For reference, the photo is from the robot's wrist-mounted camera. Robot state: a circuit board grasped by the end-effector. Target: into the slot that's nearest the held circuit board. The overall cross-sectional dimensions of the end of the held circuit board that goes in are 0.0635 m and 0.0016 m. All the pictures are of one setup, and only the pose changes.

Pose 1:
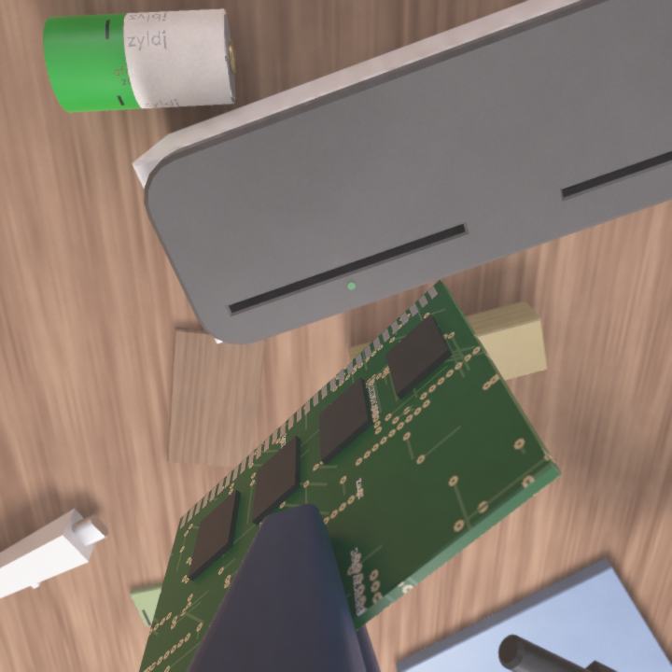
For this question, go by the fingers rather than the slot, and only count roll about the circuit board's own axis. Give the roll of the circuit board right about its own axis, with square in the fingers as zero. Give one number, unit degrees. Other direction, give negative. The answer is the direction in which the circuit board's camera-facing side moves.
-26

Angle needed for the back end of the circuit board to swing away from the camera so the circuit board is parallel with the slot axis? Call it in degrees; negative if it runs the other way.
1

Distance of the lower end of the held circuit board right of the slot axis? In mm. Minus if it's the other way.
-13

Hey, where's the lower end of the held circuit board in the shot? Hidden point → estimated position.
(303, 410)

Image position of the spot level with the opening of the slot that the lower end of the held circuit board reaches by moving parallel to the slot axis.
(296, 284)

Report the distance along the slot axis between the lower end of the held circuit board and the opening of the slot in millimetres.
62 mm

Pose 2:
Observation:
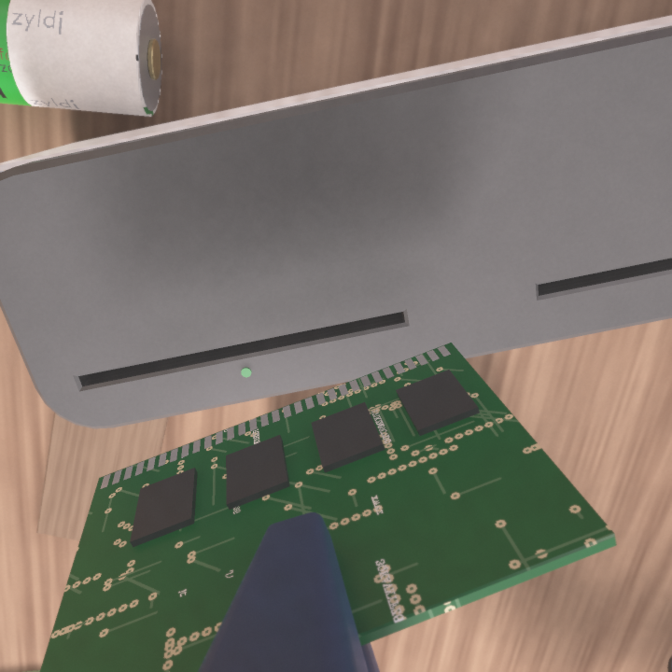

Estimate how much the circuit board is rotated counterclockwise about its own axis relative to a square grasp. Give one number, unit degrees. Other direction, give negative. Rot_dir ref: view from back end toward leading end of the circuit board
0

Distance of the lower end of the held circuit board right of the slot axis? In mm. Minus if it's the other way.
8

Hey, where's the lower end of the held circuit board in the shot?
(277, 412)

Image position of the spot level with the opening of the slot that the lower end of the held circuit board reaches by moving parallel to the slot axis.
(281, 368)

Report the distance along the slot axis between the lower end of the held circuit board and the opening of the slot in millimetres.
18 mm

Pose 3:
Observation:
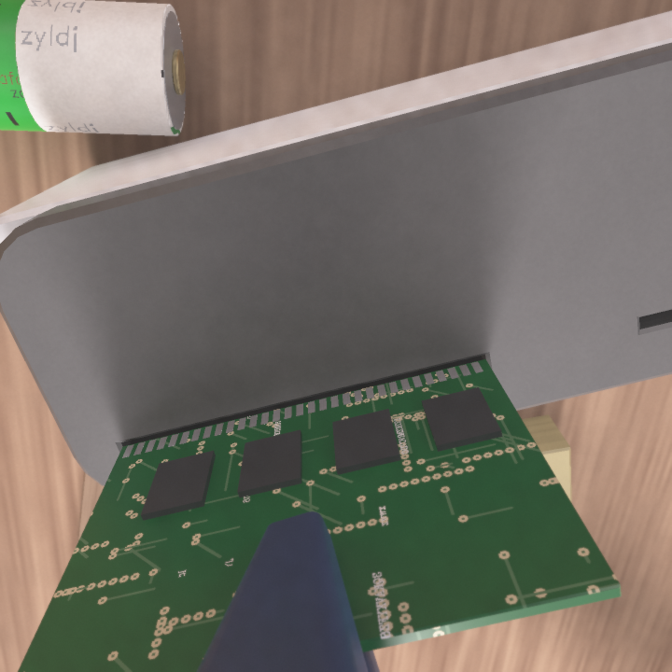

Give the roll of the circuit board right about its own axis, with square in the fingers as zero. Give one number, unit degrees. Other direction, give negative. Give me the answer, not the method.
5

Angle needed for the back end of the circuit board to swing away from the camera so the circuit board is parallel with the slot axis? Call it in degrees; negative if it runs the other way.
0

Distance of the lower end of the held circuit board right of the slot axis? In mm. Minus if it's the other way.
0

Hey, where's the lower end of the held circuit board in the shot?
(302, 407)

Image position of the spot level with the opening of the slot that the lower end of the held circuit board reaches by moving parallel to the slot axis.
(302, 406)

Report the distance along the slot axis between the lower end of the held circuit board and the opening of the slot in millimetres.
0 mm

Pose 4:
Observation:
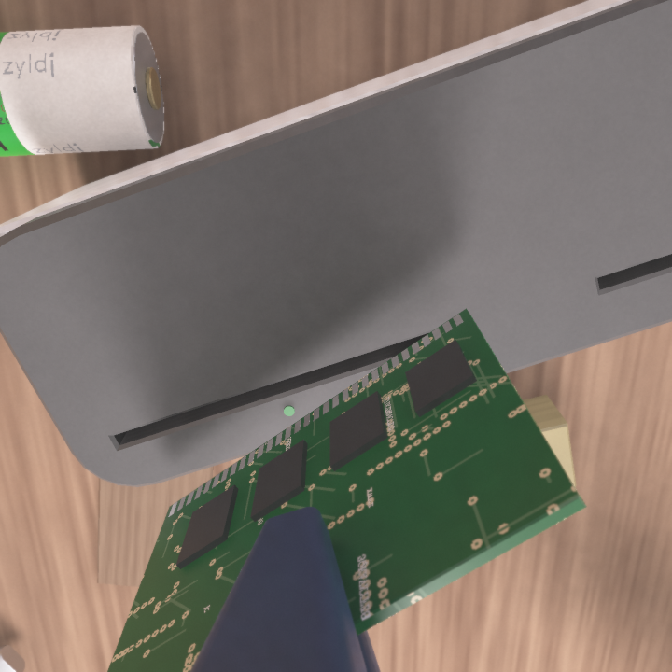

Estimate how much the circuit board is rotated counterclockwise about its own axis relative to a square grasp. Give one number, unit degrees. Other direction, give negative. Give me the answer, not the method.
18

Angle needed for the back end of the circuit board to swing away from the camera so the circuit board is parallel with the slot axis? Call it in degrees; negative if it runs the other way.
0

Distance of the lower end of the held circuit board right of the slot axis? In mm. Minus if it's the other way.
6

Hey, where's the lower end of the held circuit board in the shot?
(311, 416)

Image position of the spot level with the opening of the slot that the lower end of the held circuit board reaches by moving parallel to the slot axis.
(311, 400)

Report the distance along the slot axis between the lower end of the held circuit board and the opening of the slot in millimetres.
6 mm

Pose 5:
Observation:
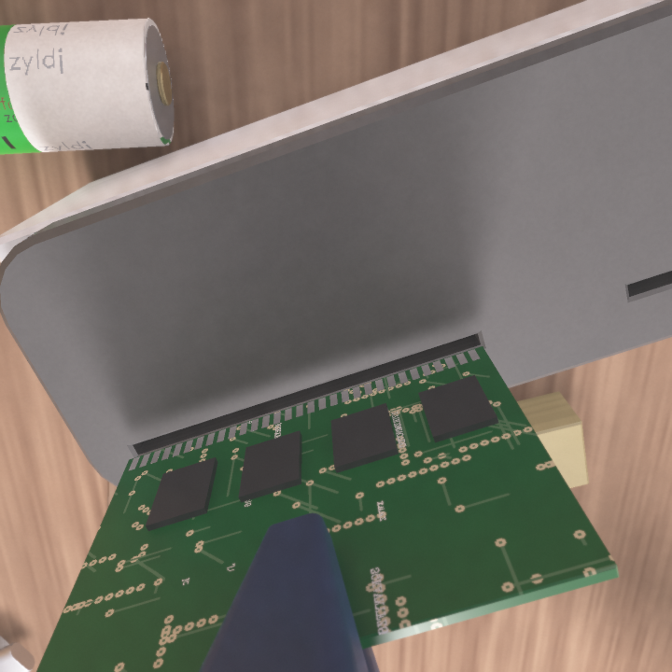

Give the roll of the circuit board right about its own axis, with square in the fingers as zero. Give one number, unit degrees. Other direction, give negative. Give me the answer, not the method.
0

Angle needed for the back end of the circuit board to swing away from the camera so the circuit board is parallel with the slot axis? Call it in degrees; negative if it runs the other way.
0

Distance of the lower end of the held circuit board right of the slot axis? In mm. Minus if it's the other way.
0

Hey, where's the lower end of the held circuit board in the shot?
(302, 407)

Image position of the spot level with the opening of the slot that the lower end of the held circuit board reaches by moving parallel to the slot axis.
(302, 397)

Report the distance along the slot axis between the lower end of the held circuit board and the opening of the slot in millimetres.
3 mm

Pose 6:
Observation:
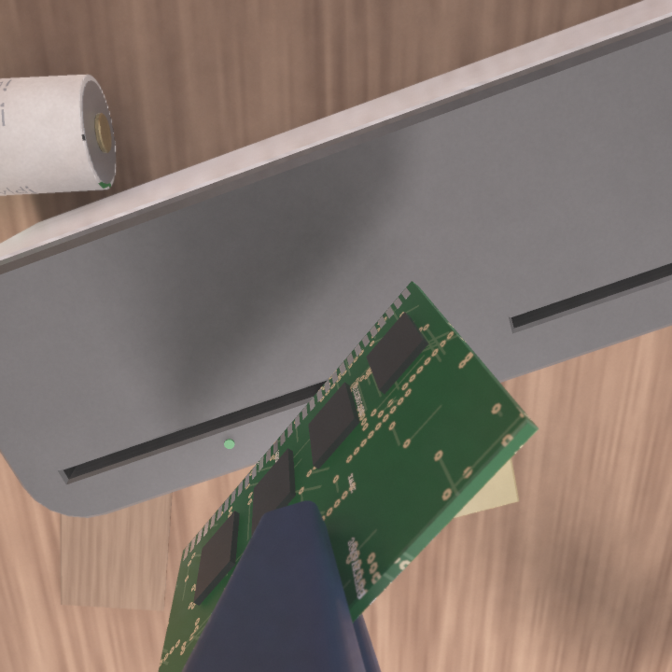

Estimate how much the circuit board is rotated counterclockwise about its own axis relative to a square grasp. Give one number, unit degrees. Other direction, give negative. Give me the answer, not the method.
32

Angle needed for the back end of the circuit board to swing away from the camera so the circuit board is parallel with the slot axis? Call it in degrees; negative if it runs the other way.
2

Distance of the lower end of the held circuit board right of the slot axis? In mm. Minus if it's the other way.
13

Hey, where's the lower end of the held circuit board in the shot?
(294, 425)

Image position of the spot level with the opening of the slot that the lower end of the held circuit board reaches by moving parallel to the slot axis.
(293, 396)

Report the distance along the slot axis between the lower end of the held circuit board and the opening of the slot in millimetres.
11 mm

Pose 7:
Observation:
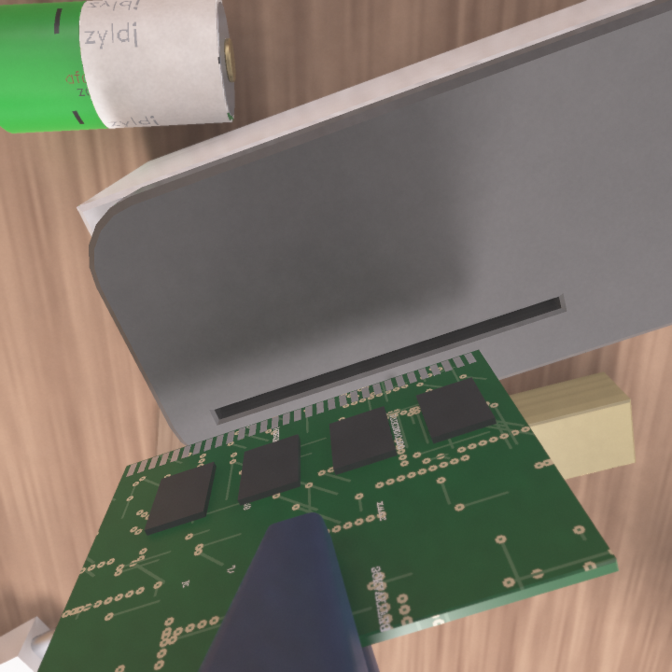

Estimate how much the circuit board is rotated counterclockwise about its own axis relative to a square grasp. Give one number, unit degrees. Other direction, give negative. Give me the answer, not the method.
0

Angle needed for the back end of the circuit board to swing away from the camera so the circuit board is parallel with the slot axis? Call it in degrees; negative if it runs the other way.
1

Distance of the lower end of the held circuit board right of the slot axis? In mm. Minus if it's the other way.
-16

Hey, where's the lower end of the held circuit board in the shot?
(300, 412)

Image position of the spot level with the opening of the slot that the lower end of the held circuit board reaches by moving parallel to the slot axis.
(300, 393)

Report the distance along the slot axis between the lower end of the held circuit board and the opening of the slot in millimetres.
7 mm

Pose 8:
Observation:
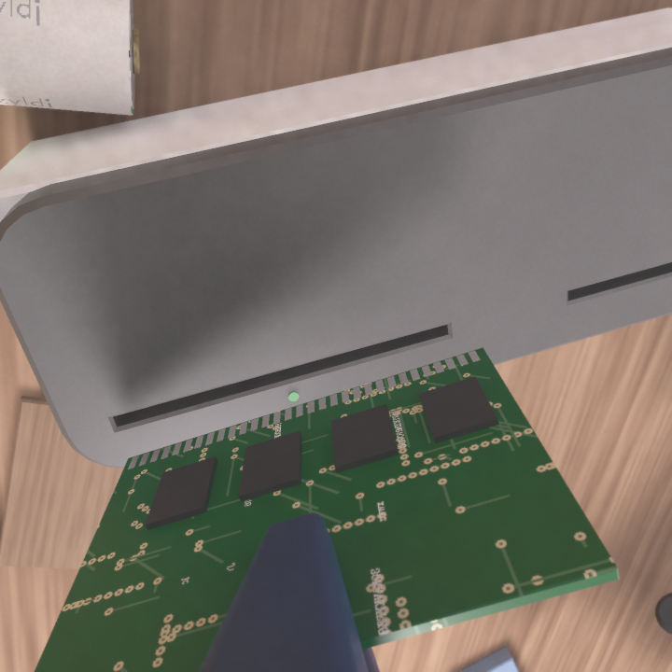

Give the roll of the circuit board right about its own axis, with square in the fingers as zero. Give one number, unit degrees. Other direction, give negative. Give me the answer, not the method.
1

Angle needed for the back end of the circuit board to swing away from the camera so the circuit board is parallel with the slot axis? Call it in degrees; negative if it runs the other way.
6

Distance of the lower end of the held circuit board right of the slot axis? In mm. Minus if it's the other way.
0

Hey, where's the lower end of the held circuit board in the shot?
(302, 407)

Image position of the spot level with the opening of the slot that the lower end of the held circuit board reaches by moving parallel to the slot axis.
(290, 375)

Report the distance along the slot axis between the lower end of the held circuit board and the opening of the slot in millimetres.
11 mm
